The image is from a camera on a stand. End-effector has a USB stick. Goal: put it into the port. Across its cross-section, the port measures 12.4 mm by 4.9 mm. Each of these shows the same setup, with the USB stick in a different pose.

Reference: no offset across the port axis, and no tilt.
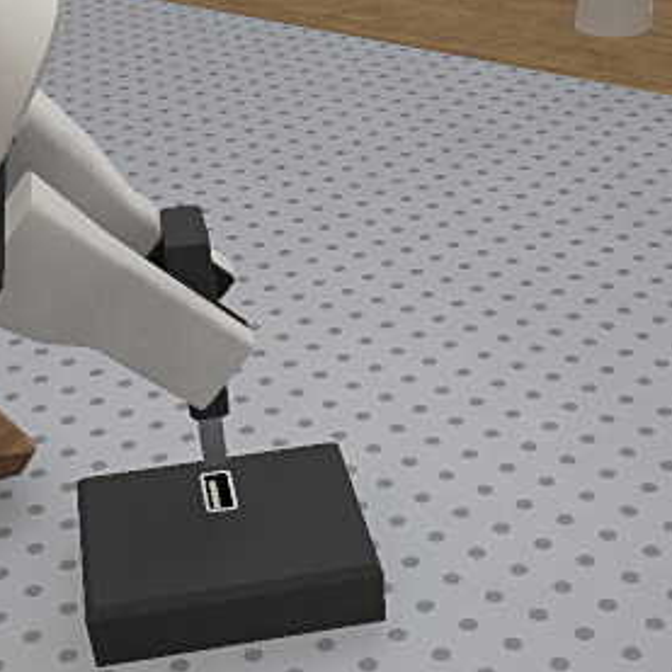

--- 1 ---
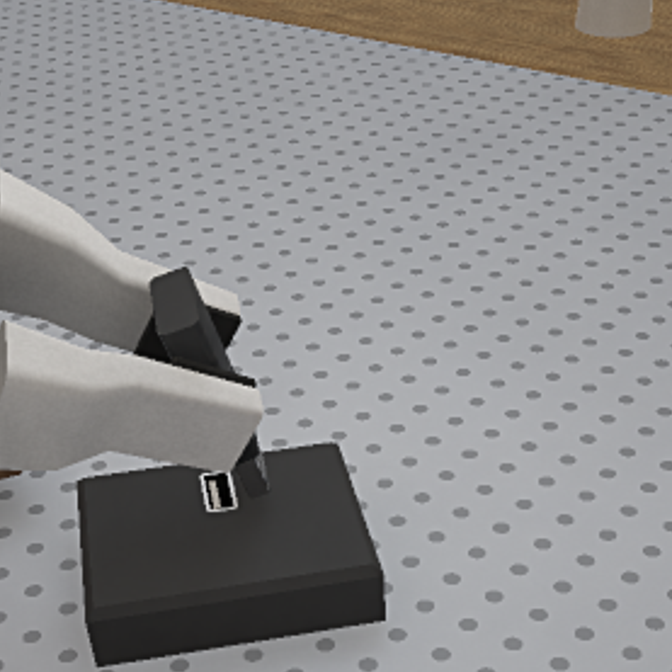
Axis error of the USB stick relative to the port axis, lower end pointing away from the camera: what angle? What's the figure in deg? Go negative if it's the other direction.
11.0
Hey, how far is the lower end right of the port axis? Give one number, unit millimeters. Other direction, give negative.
8.0
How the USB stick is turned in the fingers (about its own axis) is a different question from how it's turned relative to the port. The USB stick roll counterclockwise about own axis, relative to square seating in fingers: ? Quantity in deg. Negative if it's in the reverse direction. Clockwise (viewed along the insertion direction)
0.0
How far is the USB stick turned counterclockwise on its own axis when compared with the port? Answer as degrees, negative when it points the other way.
-1.5
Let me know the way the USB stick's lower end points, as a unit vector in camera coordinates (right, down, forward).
[0.25, 0.54, 0.80]

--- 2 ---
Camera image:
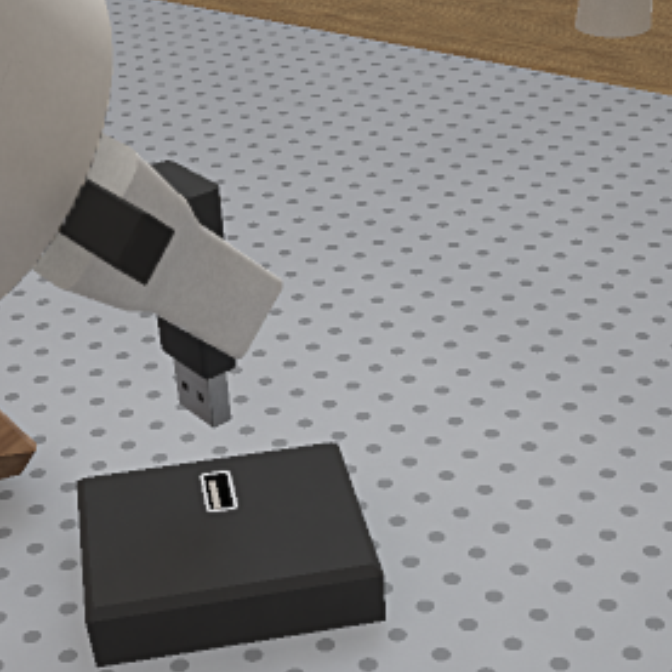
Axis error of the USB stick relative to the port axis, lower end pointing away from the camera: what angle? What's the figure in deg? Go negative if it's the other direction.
0.3
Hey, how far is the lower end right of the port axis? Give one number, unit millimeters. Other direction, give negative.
-0.6
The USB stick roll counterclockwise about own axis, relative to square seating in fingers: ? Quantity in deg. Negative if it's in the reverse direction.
0.0
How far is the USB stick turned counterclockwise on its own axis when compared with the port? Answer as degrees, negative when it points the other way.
28.5
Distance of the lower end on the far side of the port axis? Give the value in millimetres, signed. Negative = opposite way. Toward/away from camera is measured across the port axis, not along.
2.2
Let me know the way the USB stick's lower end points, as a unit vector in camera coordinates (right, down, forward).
[0.03, 0.73, 0.68]

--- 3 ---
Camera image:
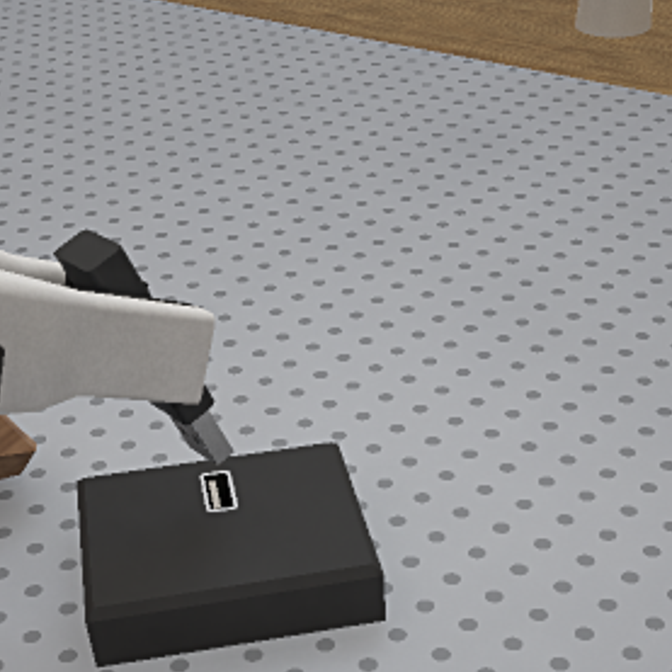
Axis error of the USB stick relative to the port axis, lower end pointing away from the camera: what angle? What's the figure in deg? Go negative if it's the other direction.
0.6
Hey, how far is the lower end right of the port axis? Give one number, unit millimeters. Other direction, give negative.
-0.3
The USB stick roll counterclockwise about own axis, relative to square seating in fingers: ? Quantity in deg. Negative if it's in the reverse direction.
0.0
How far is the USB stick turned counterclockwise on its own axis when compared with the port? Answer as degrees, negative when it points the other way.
25.0
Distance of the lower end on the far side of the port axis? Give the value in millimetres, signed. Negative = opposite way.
-3.3
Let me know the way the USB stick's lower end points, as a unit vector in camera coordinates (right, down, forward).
[0.39, 0.63, 0.67]

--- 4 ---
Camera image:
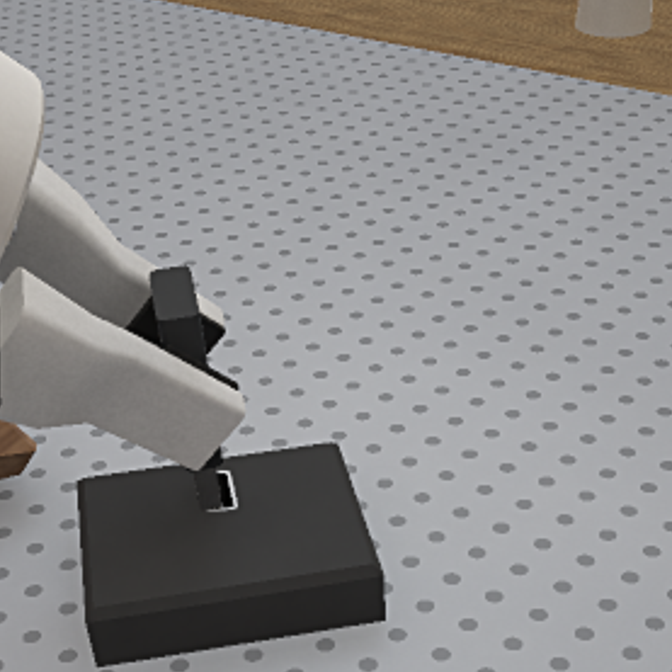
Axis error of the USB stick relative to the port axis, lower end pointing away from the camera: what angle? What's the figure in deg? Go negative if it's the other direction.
5.8
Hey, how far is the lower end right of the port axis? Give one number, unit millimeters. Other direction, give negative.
-2.2
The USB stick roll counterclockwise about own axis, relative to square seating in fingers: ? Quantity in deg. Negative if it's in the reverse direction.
0.0
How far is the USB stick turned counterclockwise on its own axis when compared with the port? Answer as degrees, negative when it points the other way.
0.0
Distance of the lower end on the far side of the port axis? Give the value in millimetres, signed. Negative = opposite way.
-0.3
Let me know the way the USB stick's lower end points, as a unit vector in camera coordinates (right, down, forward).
[0.04, 0.66, 0.75]

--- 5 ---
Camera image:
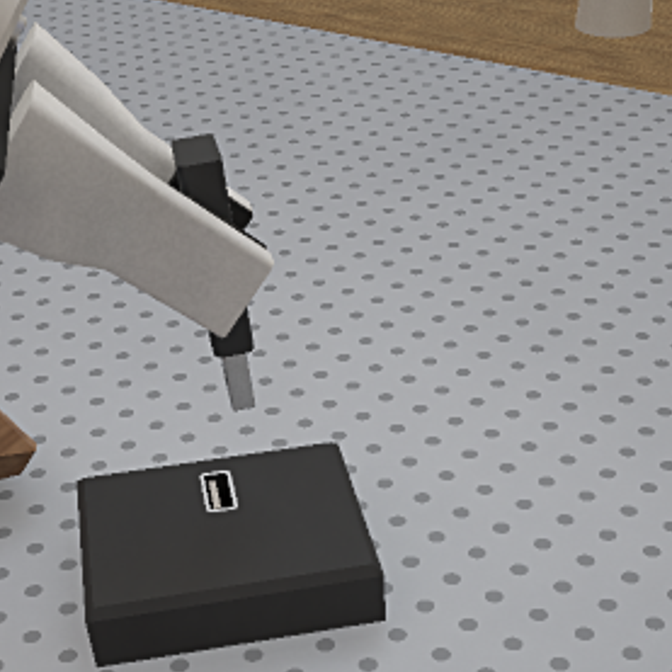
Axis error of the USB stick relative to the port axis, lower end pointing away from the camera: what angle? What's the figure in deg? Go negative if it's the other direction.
-4.8
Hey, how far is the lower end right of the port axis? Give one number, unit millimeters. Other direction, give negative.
6.7
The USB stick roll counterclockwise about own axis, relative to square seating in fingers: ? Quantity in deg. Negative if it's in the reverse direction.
0.0
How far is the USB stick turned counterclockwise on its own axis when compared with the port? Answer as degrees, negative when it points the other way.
0.0
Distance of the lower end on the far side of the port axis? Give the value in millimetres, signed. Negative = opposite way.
0.2
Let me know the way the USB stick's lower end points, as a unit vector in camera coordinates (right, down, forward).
[0.11, 0.78, 0.62]

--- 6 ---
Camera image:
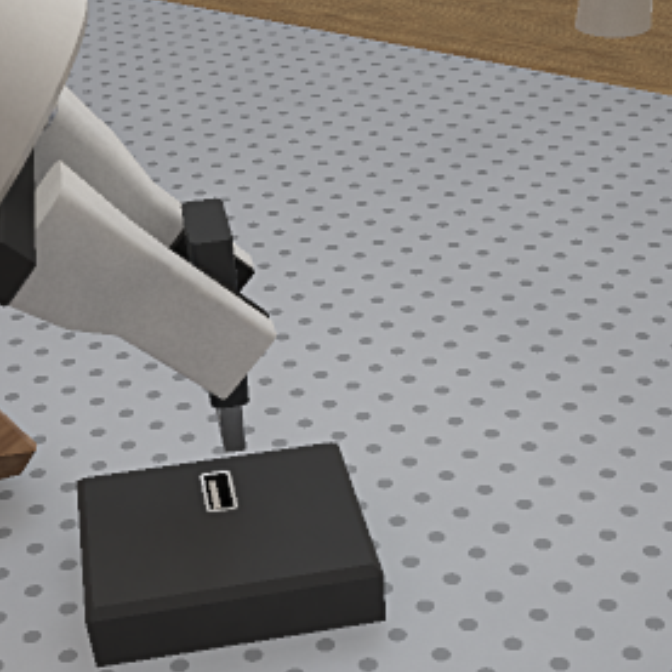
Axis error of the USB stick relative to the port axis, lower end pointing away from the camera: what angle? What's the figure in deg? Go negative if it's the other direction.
2.7
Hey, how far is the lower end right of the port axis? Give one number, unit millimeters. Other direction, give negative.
4.1
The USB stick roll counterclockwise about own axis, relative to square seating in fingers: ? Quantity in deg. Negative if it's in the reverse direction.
0.0
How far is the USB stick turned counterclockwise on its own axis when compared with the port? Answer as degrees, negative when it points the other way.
0.0
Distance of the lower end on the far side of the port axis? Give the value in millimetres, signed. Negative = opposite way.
6.4
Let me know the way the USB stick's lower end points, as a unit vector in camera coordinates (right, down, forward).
[0.03, 0.70, 0.72]

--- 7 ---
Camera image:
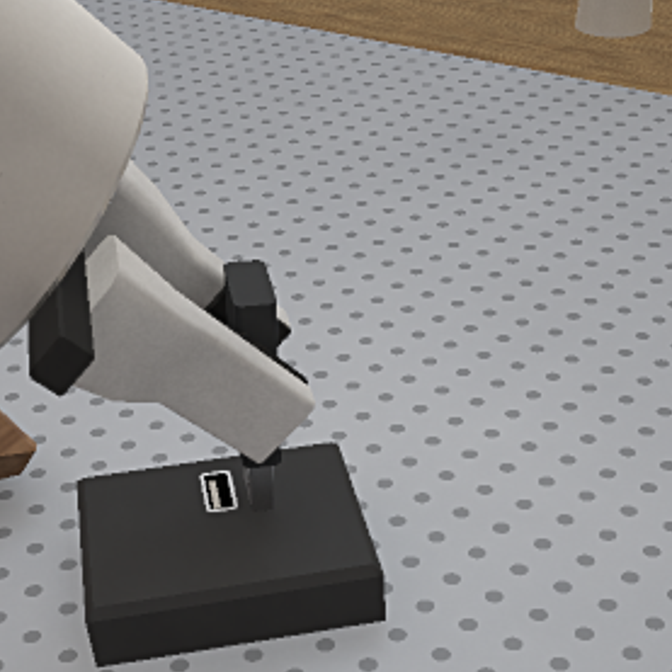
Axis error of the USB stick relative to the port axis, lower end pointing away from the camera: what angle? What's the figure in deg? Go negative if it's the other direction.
1.7
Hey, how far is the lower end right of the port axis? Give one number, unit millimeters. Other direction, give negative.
8.1
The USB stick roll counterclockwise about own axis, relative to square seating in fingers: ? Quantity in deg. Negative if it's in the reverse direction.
0.0
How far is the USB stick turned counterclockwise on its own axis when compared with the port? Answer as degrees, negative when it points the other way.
0.0
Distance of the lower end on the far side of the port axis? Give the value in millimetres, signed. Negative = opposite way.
-3.6
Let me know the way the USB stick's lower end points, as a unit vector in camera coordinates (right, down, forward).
[-0.01, 0.71, 0.70]
